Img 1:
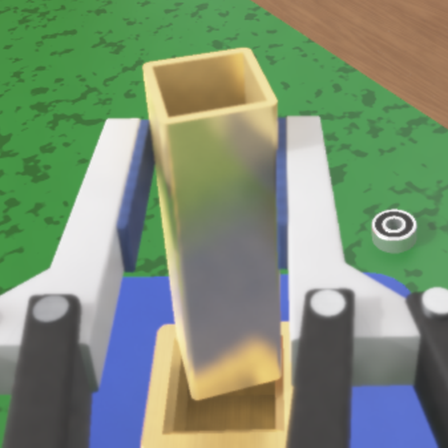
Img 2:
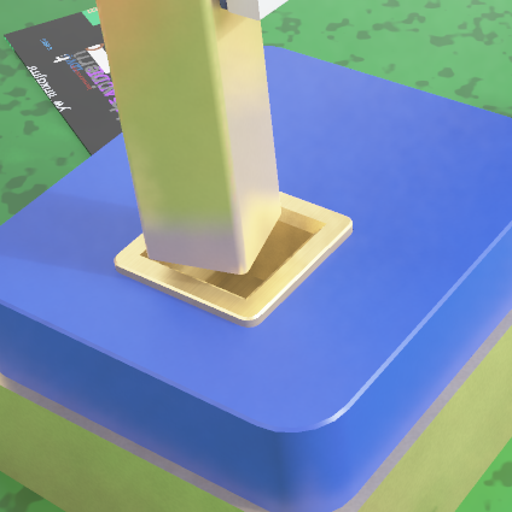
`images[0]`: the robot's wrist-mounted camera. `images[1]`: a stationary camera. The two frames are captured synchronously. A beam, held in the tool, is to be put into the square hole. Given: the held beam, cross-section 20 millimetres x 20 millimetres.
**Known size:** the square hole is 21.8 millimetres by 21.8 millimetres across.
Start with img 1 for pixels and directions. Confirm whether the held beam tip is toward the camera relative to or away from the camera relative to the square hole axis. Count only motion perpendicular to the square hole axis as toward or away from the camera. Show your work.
Img 1: tip at [228, 353], square hole at [226, 381]
Img 2: tip at [215, 233], square hole at [233, 239]
Let g be the gap along the axis, d the offset away from img 1's camera, and s the offset to the right in img 1
s ≈ 0.9 mm
In img 1 it looks 6.0 mm out along the axis: 0.61 g + 0.8 d = 6.0
In img 2 it looks 1.6 mm out along the axis: 0.78 g - 0.5 d + 0.37 s = 1.6
Solving: g = 4.3 mm, d = 4.2 mm
Final answer: Away
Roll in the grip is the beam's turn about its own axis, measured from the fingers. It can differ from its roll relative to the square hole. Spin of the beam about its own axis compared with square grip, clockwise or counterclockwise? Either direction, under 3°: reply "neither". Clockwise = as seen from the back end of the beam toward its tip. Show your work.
Across its tip, its midline runs from [183, 364] to [271, 342]
Square in the fingers, that would run from [183, 354] to [272, 352]
So it's rolled about 16° counterclockwise
Final answer: Counterclockwise
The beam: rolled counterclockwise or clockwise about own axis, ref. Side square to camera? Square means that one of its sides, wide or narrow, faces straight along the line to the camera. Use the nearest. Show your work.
Across its tip, its midline runs from [183, 364] to [271, 342]
Square to the camera, that would run from [183, 358] to [272, 348]
So it's rolled about 10° counterclockwise
Final answer: Counterclockwise
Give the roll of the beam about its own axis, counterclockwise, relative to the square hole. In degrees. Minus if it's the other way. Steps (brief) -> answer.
Across its tip, its midline runs from [183, 364] to [271, 342]
Matched to the square hole, that would run from [183, 354] to [272, 352]
So it's rolled about 16° counterclockwise
Final answer: 16
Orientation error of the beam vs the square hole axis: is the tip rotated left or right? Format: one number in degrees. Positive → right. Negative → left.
0
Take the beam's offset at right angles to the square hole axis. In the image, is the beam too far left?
No
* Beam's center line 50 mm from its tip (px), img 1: [215, 180]
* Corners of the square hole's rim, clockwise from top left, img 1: [181, 343], [275, 341], [275, 423], [172, 426]
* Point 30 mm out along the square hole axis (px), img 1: [218, 287]
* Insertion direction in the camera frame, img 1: [0.00, 0.82, 0.57]
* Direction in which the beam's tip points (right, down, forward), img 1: [0.00, 0.82, 0.57]
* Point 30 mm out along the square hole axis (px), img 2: [214, 106]
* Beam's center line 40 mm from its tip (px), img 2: [186, 46]
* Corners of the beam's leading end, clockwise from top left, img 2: [187, 194], [283, 209], [245, 275], [144, 258]
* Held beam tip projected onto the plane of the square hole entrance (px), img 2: [218, 251]
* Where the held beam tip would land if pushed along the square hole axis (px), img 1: [229, 365]
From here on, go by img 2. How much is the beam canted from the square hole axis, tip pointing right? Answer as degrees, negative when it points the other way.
0
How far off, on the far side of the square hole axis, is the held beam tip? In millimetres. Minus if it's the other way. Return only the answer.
-2.8
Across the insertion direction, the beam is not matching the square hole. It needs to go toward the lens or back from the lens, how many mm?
Back from the lens, 2.8 mm.
